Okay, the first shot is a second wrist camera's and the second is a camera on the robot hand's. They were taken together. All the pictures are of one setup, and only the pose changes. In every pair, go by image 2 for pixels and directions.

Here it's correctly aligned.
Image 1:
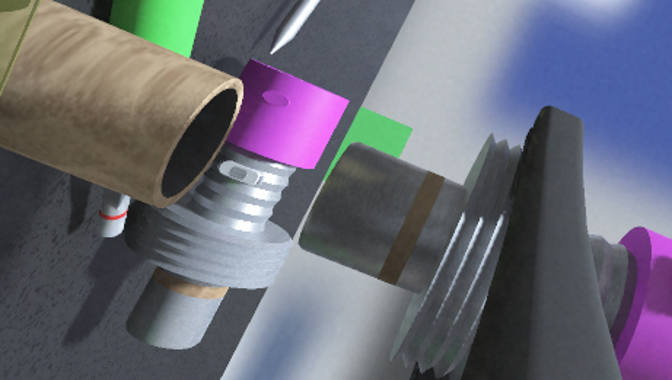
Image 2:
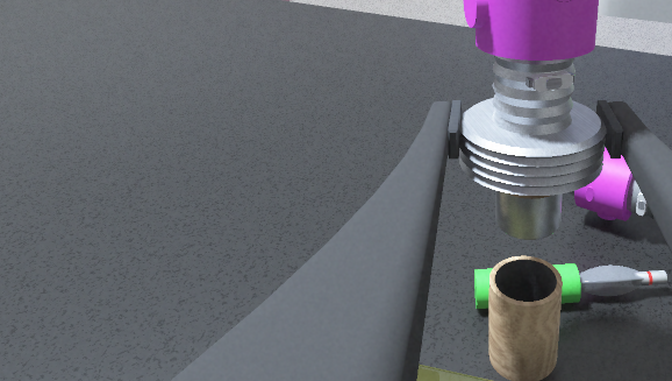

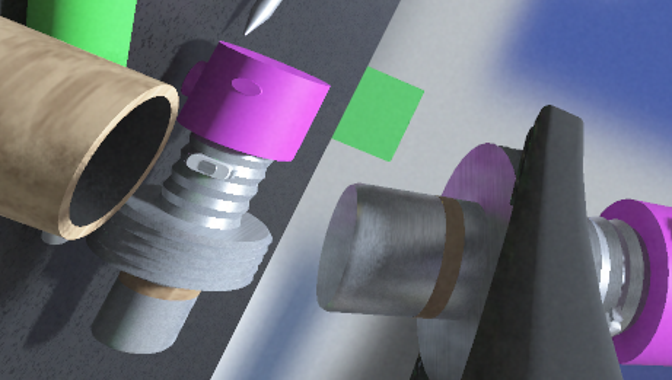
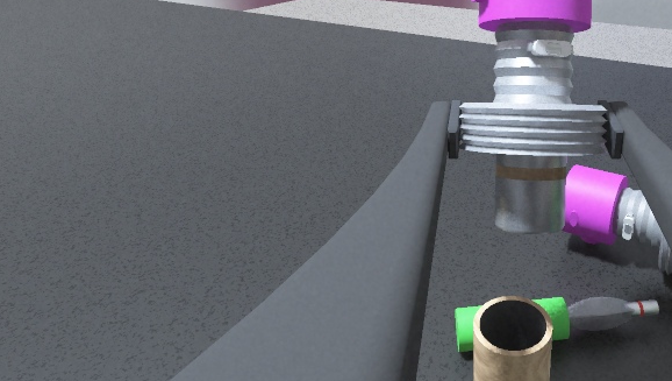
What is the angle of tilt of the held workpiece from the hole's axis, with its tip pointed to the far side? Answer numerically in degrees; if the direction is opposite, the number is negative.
-22
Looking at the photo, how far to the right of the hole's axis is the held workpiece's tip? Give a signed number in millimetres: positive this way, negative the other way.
3
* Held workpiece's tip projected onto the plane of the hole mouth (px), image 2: (526, 314)
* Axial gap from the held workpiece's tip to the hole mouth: 27 mm

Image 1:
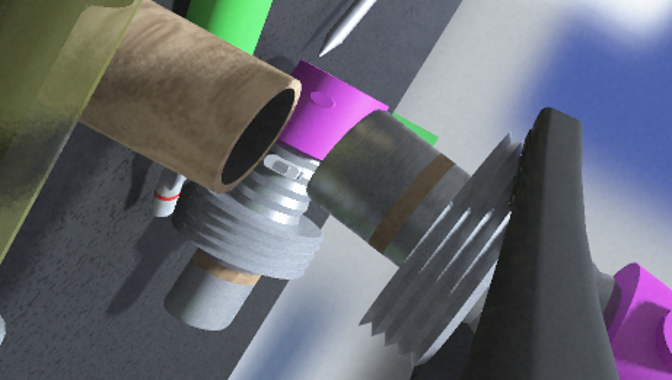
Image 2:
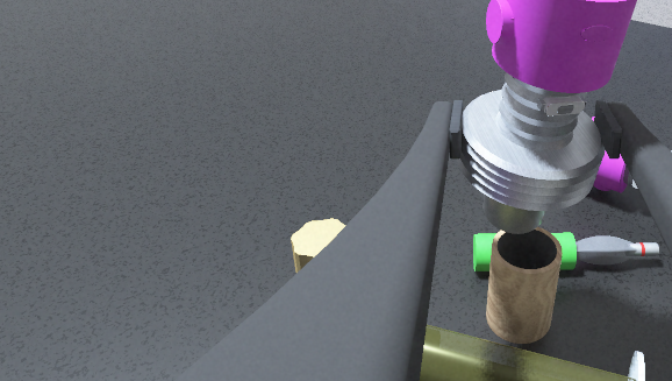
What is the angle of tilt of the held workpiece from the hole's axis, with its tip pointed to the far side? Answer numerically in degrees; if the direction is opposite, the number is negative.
7
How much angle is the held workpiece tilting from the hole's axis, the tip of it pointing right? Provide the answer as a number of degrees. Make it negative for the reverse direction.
-6
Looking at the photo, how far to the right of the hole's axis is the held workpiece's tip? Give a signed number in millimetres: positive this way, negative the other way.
-5
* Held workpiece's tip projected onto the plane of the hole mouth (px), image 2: (508, 247)
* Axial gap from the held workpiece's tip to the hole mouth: 13 mm

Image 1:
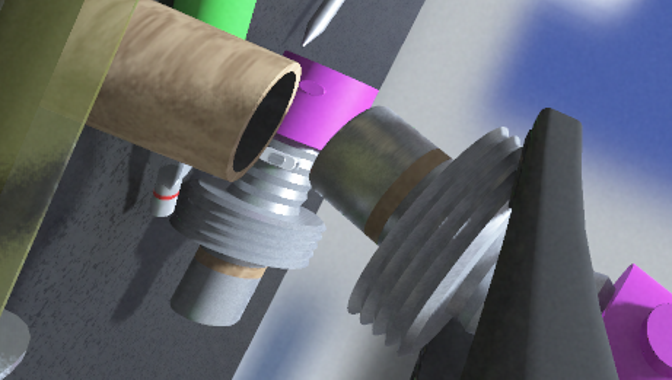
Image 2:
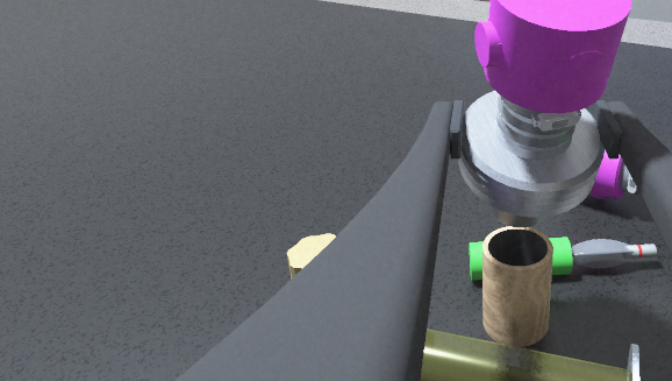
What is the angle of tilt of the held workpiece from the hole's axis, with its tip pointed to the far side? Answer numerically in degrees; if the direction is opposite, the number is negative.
20
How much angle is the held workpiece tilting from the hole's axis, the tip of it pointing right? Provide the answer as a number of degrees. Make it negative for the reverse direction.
-6
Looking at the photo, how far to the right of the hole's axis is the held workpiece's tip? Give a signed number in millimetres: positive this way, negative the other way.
0
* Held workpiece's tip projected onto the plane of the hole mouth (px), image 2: (517, 241)
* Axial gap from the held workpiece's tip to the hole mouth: 13 mm

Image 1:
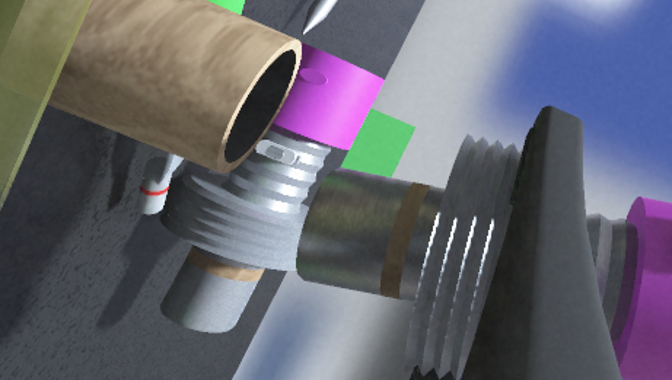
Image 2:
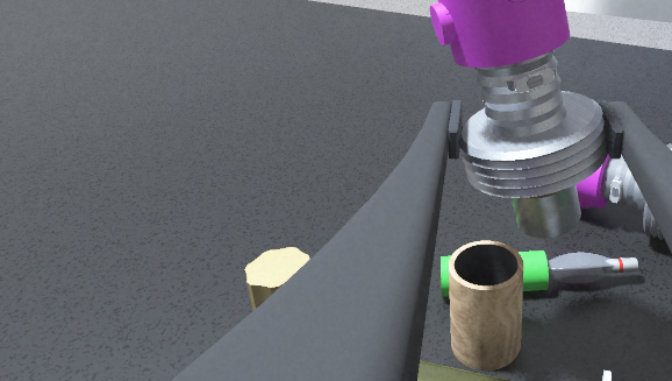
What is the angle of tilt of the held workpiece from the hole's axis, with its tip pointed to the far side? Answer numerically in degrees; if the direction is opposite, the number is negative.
1
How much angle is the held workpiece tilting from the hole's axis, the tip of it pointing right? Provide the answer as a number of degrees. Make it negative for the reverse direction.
13
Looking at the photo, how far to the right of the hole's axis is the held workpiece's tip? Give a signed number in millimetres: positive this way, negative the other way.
16
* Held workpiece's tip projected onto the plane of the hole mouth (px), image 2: (546, 259)
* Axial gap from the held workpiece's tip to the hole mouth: 13 mm

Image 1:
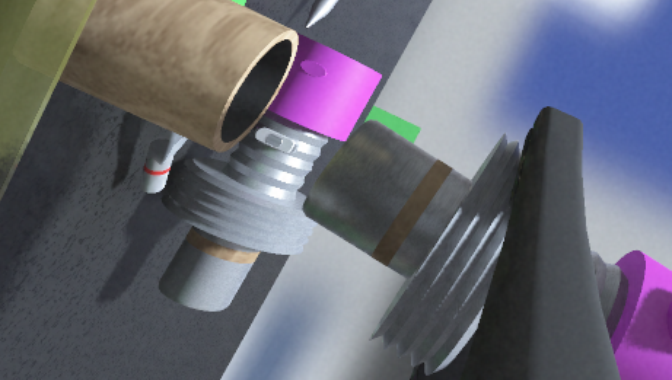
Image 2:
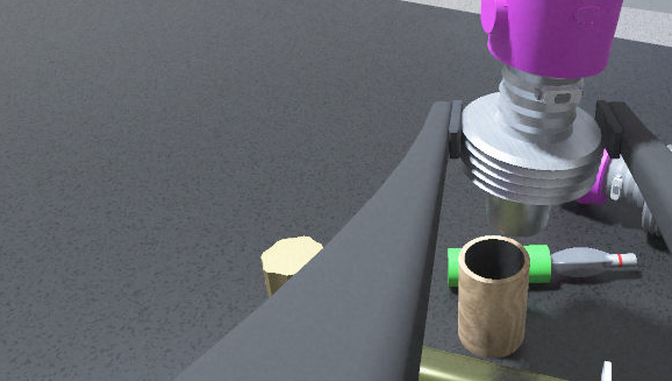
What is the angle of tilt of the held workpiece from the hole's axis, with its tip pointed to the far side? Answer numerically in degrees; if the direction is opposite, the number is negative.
5
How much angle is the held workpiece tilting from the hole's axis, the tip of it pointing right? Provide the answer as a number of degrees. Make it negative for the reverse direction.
-5
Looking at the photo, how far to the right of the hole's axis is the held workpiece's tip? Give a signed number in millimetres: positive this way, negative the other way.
5
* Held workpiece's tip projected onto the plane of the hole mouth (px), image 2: (513, 260)
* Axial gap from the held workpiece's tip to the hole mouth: 15 mm
